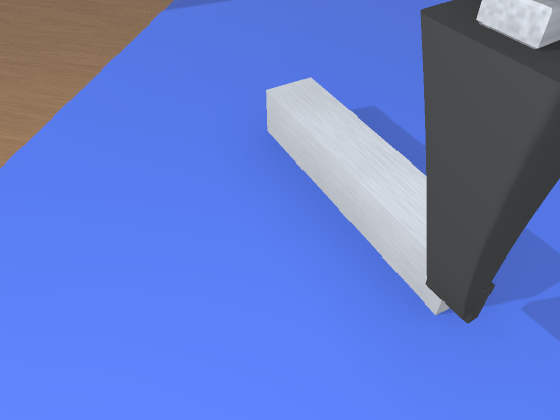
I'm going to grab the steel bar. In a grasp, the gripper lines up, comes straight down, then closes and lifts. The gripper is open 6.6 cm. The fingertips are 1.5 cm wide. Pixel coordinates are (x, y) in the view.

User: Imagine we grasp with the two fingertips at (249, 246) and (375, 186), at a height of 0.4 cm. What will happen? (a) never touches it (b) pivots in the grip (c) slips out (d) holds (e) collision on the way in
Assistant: e
